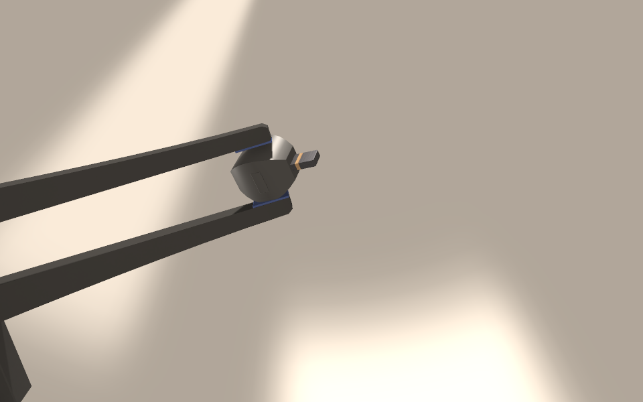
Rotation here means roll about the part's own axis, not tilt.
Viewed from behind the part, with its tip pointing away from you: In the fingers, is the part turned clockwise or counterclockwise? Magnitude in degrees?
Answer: clockwise, 18 degrees

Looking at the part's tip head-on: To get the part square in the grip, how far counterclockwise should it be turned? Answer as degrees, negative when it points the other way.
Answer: -18

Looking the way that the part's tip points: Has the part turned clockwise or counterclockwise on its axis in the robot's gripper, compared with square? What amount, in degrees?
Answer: clockwise, 18 degrees
